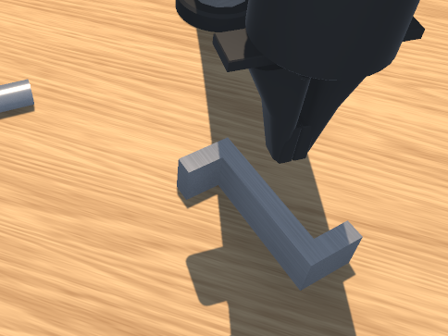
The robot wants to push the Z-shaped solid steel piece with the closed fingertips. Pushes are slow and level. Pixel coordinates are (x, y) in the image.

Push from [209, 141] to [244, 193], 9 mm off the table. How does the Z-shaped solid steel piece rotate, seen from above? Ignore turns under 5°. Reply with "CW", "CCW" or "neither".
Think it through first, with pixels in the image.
In the image, it goes mostly down.
The center of mass is at [261, 209]. Projected to the push's height, it's at [260, 216].
The push's line passes through the center of mass.
Pushing down, through the center of mass, slides it with almost no turn.
Answer: neither
